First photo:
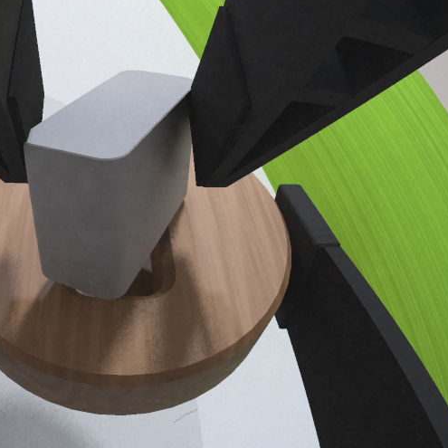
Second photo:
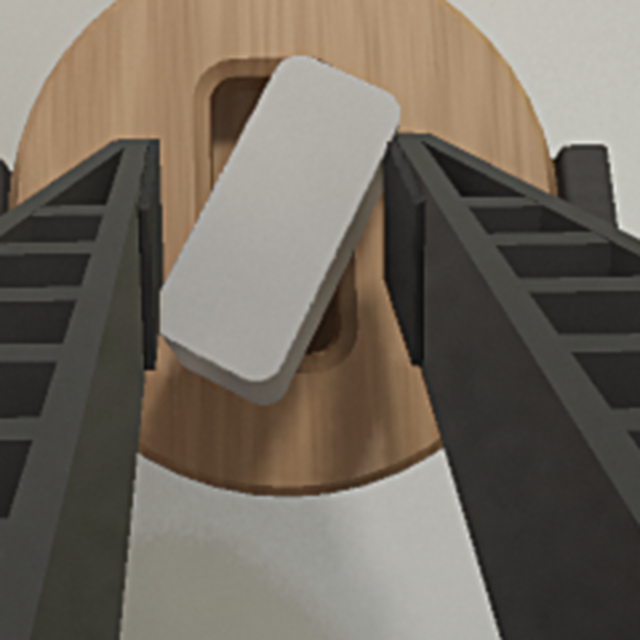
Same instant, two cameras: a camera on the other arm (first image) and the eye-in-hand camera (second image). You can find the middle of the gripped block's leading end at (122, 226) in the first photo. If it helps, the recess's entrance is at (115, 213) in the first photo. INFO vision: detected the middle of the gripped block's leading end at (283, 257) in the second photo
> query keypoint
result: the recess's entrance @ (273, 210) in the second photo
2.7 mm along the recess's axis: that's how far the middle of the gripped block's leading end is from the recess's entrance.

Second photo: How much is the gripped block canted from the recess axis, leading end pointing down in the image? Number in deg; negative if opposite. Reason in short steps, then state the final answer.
Leading end at (283, 257)
20 mm back along its center line: (279, 219)
If it were straight, that would be at (286, 246)
The difference has a component of 27.9 px up in the image
At about 9.23 px/mm, that's 27.9 / 9.23 = 3.0 mm
Its tail end leans asin(3.0 / 20) = 9° that way, so its leading end points down in the image
Final answer: 9

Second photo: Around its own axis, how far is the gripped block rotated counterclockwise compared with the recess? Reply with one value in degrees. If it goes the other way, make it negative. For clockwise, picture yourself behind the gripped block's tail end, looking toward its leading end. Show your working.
Across its leading end, its midline runs from (230, 231) to (337, 283)
Matched to the recess, that would run from (223, 258) to (343, 255)
So it's rolled about 28° clockwise
Final answer: -28

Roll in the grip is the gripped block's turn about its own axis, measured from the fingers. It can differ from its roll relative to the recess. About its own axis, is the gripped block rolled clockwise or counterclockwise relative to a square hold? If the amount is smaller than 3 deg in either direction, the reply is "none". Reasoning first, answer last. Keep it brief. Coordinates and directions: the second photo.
Across its leading end, its midline runs from (230, 231) to (337, 283)
Square in the fingers, that would run from (223, 259) to (343, 255)
So it's rolled about 28° clockwise
Final answer: Clockwise

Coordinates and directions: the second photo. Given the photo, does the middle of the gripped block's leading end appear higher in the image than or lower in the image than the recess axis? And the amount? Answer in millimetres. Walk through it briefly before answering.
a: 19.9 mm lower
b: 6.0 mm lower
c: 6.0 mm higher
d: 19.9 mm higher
Leading end at (283, 257), recess at (273, 210)
Gap along the axis ≈ 2.7 mm
Pushed straight in, it lands at (282, 258)
Its miss has a component of 47.6 px down in the image
Scale that way ≈ 7.95 px/mm
Offset = 47.6 / 7.95 = 6.0 mm
Final answer: b

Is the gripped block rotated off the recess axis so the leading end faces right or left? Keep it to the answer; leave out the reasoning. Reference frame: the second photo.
Right

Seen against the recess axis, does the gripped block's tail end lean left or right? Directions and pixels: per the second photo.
Left
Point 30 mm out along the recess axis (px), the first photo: (121, 72)
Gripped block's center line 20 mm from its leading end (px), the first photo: (123, 124)
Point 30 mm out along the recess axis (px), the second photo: (276, 184)
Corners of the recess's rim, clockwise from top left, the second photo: (207, 74), (331, 70), (343, 355), (213, 357)
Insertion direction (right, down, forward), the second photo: [0.06, 0.22, 0.97]
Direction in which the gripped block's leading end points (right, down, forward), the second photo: [0.09, 0.37, 0.93]
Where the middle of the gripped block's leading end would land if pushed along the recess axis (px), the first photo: (121, 236)
